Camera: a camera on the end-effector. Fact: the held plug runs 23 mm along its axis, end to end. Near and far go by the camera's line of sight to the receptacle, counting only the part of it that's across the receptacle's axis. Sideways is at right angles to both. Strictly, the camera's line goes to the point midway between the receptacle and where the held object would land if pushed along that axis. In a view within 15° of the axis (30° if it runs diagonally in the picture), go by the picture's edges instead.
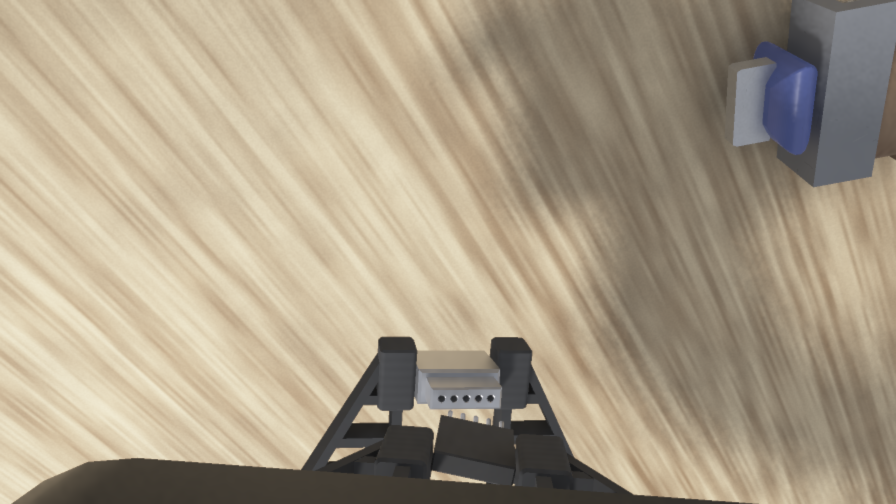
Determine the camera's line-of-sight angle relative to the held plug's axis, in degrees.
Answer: 21 deg
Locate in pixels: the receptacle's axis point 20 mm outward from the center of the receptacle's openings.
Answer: [488, 436]
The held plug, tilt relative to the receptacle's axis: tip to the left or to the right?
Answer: Right
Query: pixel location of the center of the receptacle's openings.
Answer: [466, 398]
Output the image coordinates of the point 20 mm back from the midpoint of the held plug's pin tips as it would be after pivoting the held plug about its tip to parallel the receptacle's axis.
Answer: [500, 460]
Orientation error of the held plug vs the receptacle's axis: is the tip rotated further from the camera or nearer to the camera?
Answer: Further
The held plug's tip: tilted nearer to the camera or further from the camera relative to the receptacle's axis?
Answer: Further
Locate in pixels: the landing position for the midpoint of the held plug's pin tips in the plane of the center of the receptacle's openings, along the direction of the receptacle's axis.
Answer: [469, 407]
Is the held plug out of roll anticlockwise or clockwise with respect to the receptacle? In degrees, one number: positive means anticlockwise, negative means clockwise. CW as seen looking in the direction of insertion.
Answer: -8
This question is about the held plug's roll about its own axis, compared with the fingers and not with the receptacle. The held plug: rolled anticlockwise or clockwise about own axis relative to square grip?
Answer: Clockwise
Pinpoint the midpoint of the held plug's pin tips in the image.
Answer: [475, 417]
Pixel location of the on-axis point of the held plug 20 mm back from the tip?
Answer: [473, 460]
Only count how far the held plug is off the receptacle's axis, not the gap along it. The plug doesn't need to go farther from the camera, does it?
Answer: No, it doesn't.
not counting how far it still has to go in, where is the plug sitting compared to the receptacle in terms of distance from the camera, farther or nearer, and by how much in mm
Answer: farther, 1.9 mm
